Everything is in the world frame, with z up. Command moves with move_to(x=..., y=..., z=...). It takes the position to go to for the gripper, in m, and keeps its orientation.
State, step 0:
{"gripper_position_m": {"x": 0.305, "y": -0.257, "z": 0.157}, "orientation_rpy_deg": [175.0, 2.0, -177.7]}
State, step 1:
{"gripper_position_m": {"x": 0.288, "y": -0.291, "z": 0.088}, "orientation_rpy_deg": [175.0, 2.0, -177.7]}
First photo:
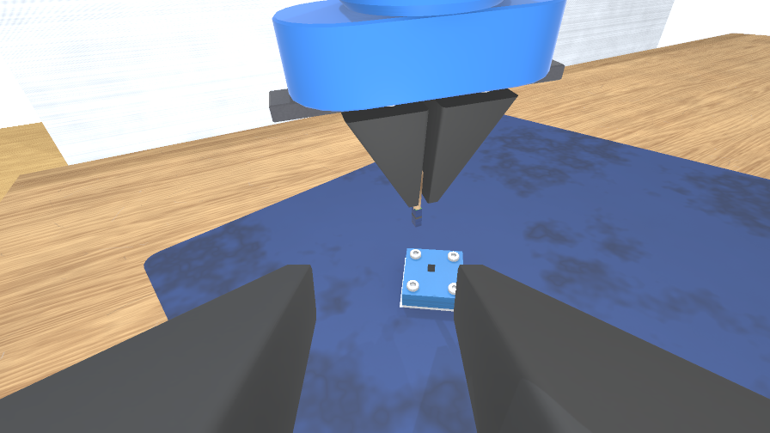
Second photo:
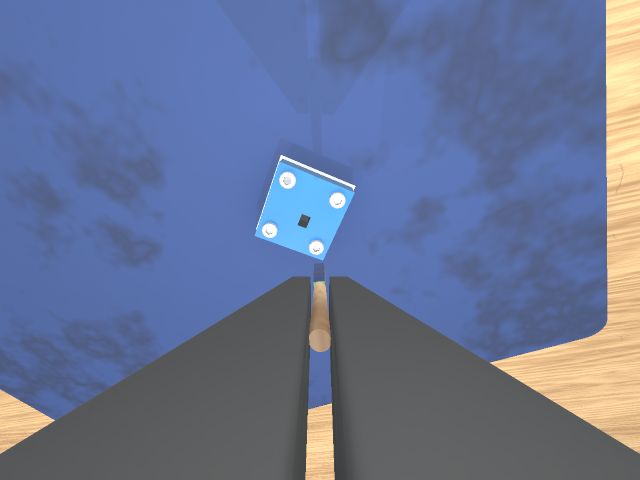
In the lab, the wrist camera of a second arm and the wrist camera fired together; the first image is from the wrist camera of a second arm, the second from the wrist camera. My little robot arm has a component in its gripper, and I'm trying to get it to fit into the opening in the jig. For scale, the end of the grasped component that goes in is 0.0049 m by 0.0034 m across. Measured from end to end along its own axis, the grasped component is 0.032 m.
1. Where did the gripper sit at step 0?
{"x": 0.305, "y": -0.257, "z": 0.157}

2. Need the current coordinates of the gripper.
{"x": 0.288, "y": -0.291, "z": 0.088}
